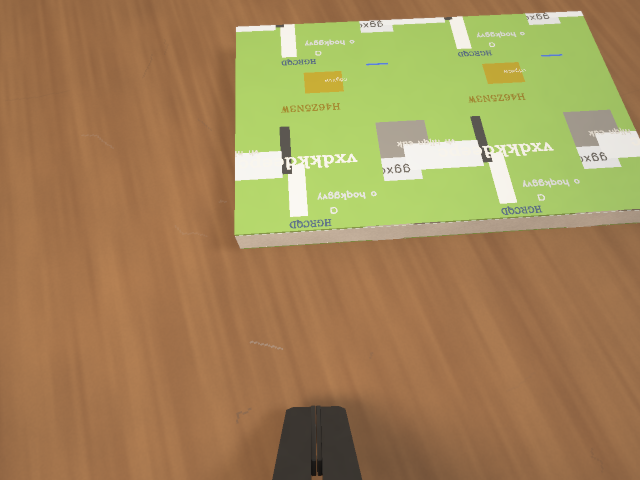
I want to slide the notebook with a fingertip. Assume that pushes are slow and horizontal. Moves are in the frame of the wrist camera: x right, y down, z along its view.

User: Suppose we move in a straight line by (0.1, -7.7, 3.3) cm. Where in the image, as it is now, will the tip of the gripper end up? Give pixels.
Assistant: (319, 177)

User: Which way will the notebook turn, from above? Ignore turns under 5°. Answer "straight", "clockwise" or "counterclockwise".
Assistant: clockwise
